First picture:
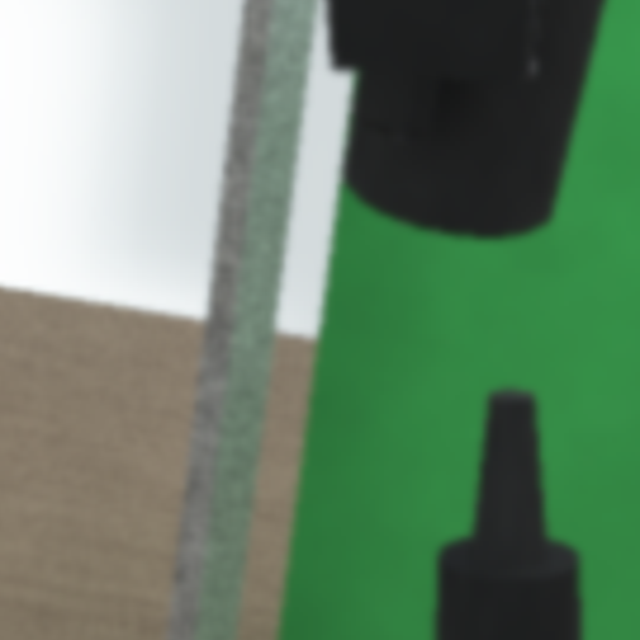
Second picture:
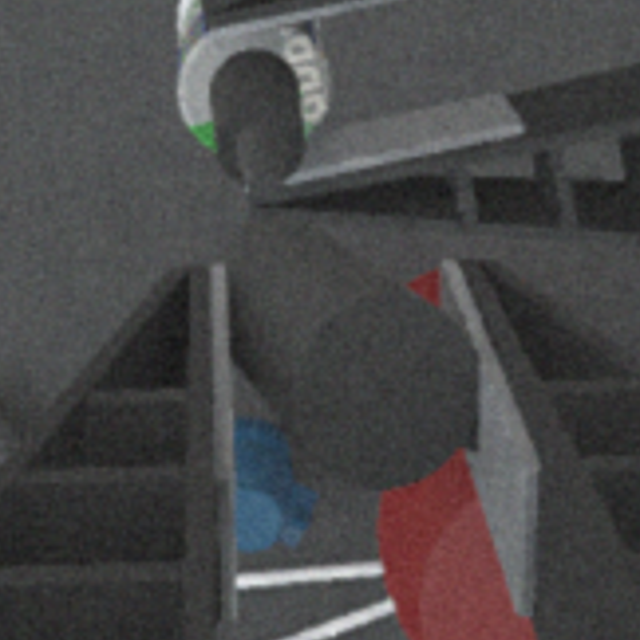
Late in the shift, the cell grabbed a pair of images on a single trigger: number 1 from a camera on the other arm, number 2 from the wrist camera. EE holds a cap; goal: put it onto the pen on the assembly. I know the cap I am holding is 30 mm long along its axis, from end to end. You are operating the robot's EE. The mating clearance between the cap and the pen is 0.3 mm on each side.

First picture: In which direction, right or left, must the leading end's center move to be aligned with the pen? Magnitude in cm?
0.44 cm right

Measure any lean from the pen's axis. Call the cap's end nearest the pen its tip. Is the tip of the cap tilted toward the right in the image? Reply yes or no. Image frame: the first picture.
no

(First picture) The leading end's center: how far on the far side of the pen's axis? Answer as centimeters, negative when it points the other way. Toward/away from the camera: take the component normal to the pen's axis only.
0.03

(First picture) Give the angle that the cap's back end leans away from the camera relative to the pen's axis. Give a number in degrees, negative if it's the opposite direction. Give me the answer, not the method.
-14

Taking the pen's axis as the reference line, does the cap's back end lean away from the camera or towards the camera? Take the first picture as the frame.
towards
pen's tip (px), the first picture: [511, 394]
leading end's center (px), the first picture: [446, 193]
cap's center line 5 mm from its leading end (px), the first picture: [462, 121]
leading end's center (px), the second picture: [275, 291]
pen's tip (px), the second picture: [265, 187]
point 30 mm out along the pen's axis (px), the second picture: [281, 342]
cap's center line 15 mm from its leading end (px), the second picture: [324, 336]
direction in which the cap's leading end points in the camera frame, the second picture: [-0.22, -0.01, 0.97]
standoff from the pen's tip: 1.31 cm
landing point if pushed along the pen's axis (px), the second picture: [268, 229]
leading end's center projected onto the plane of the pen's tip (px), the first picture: [444, 392]

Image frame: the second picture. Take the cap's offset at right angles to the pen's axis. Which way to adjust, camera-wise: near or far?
Near.

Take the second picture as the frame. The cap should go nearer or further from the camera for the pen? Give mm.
Nearer, 4.4 mm.
